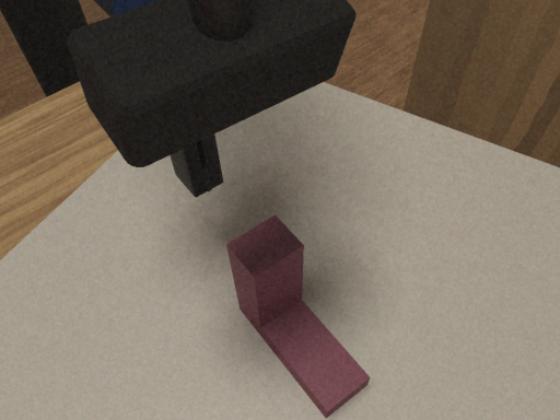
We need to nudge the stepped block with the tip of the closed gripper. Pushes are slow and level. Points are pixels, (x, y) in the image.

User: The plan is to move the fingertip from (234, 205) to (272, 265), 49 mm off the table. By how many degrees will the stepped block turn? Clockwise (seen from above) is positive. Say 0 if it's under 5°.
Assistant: 0
